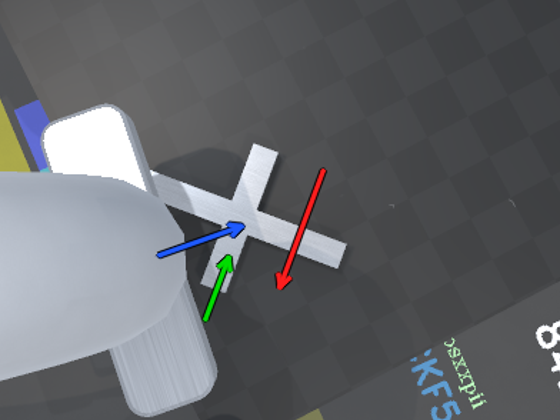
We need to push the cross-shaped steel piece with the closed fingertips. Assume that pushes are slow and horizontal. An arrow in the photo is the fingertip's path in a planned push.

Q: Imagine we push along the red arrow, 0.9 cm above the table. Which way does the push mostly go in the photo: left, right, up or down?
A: down

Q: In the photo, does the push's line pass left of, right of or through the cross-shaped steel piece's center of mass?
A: Right of it

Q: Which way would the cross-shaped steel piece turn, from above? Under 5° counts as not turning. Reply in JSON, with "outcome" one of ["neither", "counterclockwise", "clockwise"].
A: {"outcome": "clockwise"}
